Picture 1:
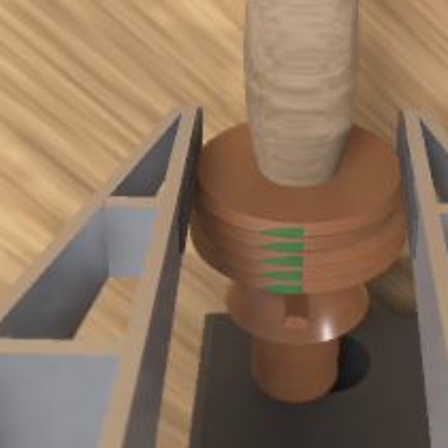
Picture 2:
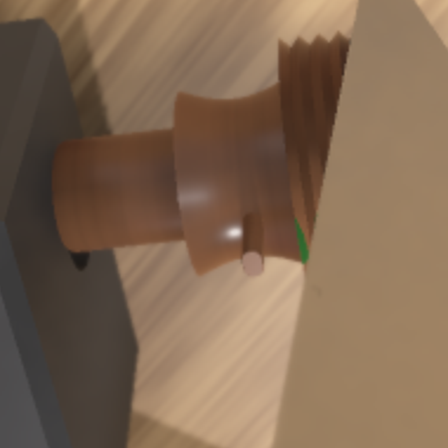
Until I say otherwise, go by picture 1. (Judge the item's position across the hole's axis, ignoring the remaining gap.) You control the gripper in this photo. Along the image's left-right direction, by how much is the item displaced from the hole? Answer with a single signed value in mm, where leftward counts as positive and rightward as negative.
+4.6 mm

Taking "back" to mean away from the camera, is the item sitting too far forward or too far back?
too far forward

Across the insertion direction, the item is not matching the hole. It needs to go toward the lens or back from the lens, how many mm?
Back from the lens, 3.5 mm.

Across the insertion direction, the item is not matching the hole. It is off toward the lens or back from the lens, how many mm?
Toward the lens, 3.5 mm.
